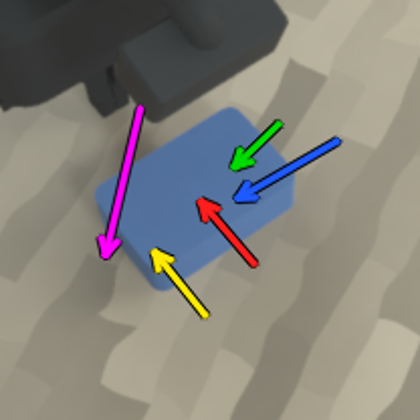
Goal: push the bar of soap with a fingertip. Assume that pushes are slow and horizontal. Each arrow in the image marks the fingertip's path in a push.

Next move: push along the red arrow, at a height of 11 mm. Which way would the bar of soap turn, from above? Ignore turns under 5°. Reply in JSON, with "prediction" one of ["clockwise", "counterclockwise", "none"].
{"prediction": "none"}
